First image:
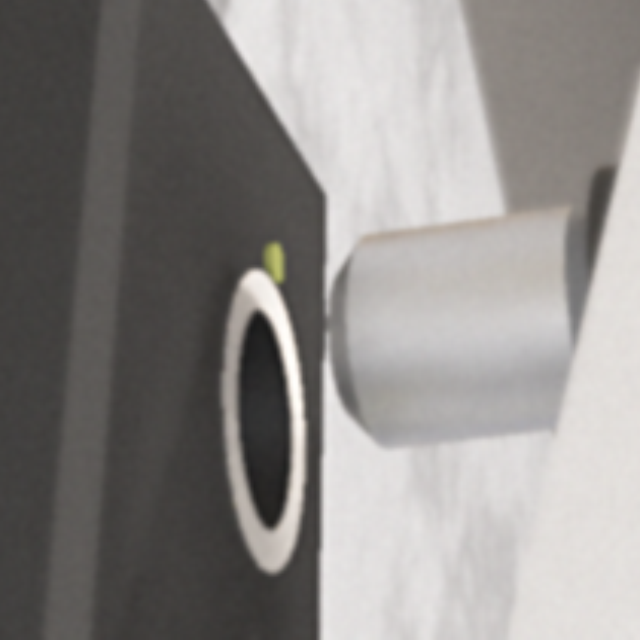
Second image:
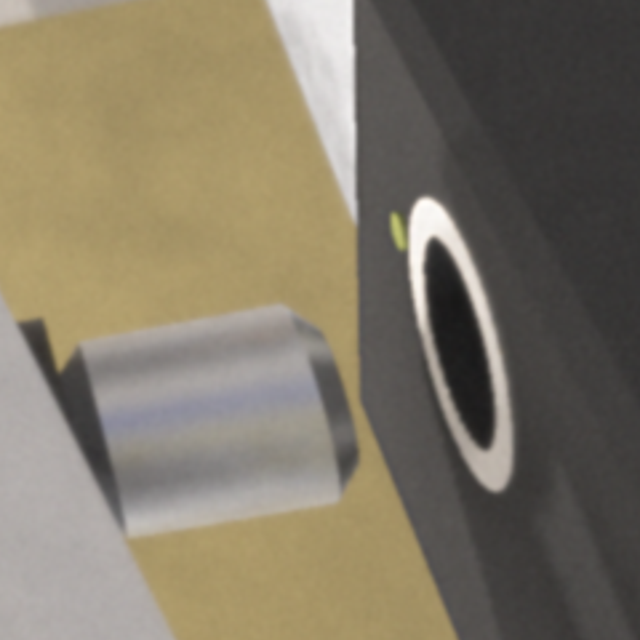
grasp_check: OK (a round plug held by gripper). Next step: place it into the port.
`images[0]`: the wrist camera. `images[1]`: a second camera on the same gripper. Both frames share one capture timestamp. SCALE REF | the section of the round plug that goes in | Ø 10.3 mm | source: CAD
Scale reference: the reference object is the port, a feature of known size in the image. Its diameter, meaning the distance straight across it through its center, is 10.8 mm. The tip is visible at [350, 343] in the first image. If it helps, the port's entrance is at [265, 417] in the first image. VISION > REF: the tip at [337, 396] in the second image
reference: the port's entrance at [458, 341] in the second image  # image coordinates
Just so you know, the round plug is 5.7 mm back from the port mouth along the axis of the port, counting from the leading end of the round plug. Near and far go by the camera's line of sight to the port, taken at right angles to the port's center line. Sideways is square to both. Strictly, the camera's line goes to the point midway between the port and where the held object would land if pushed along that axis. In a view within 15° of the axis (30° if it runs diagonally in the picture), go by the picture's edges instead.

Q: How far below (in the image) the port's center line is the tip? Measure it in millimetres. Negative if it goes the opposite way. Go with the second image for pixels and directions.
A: +2.0
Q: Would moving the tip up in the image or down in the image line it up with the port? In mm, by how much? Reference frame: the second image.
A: up, 2.0 mm
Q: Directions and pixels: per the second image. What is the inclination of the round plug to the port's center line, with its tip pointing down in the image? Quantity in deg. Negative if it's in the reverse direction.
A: -3
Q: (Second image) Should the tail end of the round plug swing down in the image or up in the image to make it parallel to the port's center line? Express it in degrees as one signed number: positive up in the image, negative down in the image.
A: +3
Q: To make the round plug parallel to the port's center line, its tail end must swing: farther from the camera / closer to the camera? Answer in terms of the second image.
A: closer
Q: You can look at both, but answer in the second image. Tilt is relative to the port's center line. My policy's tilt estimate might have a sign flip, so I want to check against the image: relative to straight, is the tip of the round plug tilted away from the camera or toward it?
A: The tip is tilted toward the camera.
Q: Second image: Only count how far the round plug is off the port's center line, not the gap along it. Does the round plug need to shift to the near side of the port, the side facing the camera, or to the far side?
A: near
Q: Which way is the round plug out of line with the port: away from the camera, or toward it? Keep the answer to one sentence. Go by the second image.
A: It is out of line away from the camera.
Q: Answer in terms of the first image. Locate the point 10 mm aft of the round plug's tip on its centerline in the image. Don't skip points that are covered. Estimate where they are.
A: [541, 319]
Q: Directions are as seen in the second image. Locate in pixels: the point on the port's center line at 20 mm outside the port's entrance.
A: [63, 389]
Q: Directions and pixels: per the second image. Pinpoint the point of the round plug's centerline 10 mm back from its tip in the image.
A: [148, 430]
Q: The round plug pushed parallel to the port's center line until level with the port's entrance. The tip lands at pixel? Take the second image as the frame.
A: [447, 383]
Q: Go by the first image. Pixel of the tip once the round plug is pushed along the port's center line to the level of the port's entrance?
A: [241, 356]
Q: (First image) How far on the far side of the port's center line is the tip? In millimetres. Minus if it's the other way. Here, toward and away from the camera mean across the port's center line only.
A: -3.7
